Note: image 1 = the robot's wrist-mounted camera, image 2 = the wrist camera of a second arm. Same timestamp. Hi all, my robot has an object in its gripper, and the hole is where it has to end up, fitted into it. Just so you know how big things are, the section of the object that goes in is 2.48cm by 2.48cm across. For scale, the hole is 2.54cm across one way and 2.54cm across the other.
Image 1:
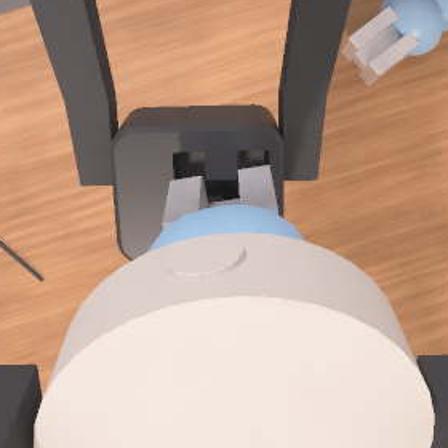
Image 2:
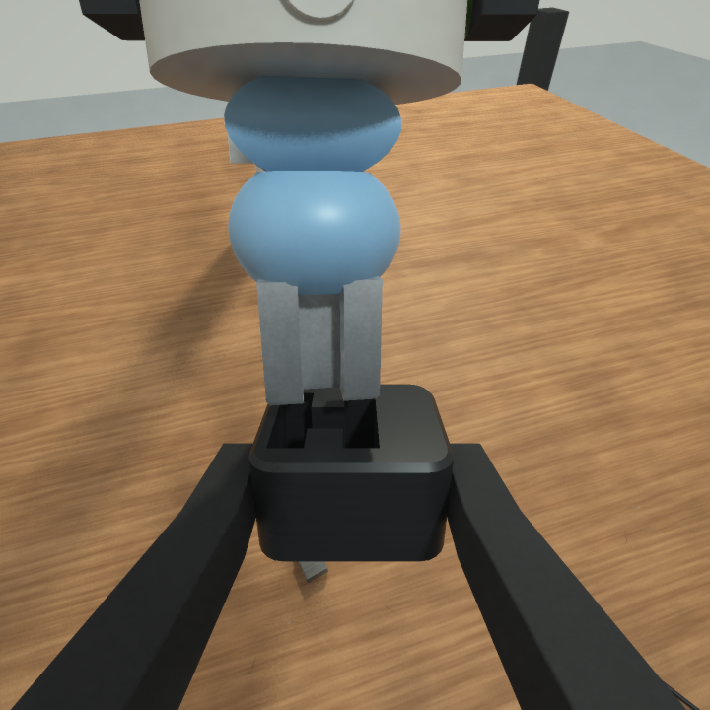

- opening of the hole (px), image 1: (222, 197)
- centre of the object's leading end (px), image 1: (227, 216)
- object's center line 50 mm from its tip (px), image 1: (230, 321)
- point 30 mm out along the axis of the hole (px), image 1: (222, 239)
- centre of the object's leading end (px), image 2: (320, 380)
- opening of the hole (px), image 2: (326, 417)
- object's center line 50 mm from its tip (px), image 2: (313, 157)
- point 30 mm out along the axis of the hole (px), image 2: (322, 302)
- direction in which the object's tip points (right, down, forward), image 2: [0.00, 0.94, 0.35]
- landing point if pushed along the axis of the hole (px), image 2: (321, 413)
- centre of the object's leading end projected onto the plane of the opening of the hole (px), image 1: (227, 204)

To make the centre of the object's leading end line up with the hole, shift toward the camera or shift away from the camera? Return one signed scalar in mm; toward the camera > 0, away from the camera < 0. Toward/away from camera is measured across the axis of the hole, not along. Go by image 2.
2.1

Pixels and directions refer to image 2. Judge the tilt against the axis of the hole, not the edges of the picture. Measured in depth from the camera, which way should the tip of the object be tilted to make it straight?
Away from the camera

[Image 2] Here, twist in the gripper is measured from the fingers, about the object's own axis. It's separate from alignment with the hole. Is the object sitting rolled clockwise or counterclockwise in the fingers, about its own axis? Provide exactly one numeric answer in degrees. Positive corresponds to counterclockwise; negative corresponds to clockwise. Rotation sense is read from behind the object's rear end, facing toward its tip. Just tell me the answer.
8.2

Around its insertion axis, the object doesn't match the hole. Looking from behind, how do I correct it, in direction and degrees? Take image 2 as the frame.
Clockwise by 8.2°

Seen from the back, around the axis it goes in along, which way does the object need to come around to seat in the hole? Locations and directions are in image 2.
Clockwise
